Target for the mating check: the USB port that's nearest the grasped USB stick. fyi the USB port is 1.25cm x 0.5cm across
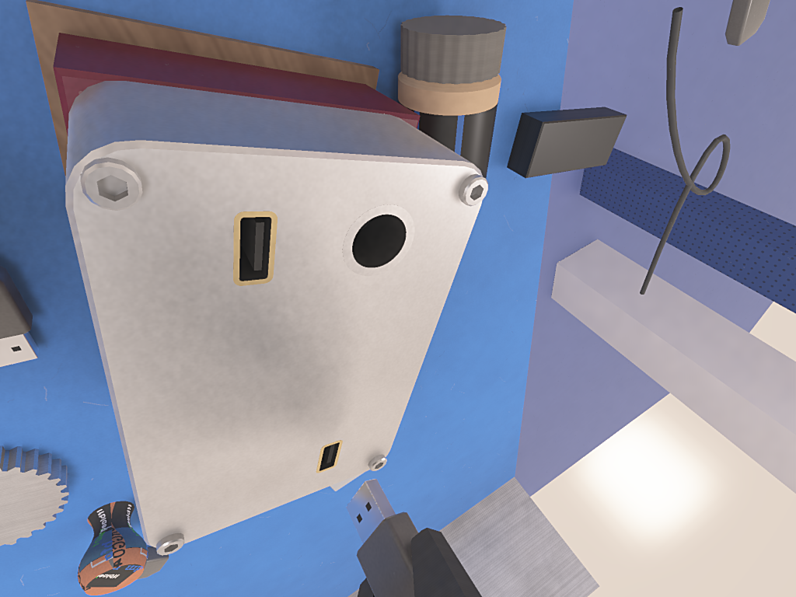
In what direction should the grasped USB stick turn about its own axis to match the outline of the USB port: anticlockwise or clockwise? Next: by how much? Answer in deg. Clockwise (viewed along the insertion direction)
anticlockwise, 19°

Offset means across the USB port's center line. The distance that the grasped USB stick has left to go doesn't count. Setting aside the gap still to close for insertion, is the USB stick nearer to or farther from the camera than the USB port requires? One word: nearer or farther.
farther

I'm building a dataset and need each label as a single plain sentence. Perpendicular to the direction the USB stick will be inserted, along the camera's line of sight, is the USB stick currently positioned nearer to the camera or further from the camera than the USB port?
It is positioned further from the camera.

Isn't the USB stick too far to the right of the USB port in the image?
Yes

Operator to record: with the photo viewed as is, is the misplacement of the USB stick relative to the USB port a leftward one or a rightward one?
Rightward
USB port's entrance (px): (329, 456)
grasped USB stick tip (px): (360, 492)
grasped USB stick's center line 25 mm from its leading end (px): (405, 581)
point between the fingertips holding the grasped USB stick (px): (398, 556)
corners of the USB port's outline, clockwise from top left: (324, 447), (339, 441), (333, 465), (318, 471)
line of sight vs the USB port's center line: 63°
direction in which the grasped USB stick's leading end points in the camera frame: [-0.50, -0.60, 0.62]

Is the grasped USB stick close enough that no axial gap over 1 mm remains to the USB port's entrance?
no
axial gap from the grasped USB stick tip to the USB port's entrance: 14 mm
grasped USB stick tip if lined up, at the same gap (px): (348, 498)
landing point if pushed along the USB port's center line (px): (341, 452)
